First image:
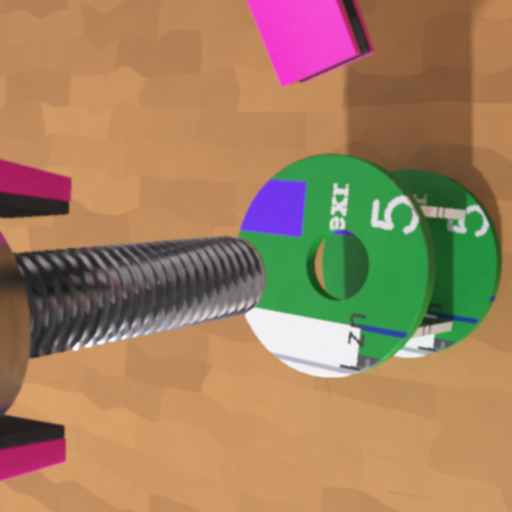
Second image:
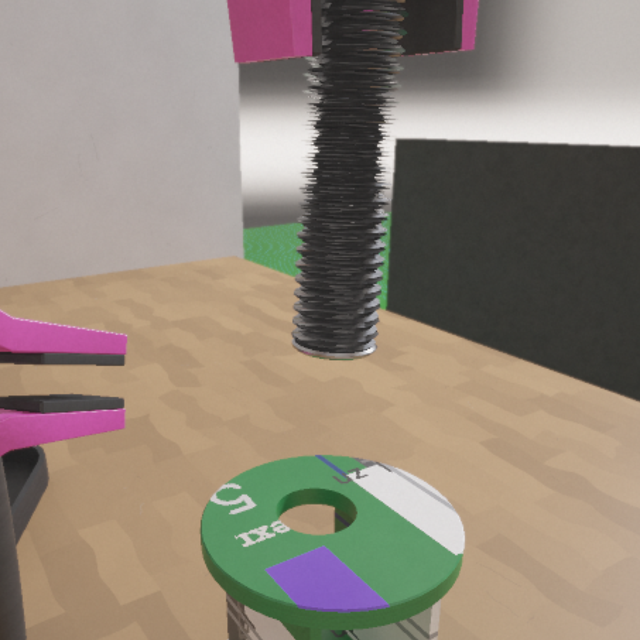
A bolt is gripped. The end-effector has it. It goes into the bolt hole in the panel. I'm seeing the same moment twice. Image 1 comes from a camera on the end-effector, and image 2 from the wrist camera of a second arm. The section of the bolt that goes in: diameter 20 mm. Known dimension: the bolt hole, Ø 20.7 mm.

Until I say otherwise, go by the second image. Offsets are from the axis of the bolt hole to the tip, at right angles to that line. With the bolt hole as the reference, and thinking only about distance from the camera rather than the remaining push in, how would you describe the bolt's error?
Closer to the camera than the target

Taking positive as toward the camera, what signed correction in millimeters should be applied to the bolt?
-1 mm

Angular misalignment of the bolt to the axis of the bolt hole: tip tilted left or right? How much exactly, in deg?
left, 3°

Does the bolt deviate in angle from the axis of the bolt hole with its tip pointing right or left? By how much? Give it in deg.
left, 3°

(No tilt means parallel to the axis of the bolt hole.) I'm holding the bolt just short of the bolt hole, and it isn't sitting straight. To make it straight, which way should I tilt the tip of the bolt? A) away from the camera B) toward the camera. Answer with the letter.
A

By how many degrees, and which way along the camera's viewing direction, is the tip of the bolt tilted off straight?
2° toward the camera

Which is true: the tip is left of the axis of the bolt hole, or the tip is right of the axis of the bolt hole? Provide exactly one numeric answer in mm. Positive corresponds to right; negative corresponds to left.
3

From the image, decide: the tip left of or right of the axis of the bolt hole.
right

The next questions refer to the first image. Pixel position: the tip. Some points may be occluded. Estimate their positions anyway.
(235, 275)

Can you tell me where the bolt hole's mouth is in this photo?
(336, 264)

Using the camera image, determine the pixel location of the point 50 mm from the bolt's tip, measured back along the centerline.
(79, 297)

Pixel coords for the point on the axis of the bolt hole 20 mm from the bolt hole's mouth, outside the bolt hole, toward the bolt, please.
(299, 265)

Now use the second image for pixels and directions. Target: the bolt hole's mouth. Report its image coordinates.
(316, 510)

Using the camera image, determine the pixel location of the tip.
(333, 347)

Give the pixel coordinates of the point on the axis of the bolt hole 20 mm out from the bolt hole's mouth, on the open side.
(317, 440)

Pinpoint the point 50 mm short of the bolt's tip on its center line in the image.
(350, 114)

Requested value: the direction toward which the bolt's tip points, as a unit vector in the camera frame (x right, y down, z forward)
[-0.03, 0.95, 0.32]

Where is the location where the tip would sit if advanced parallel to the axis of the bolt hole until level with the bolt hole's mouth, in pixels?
(329, 512)

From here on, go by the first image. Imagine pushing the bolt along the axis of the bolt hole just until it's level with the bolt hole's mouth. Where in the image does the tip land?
(328, 271)

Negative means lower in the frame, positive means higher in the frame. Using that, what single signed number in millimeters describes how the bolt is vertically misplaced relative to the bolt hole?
-2 mm

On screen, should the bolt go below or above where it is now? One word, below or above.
above

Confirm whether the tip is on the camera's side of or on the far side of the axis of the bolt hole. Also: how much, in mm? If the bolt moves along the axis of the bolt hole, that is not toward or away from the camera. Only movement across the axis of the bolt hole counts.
far side, 3 mm
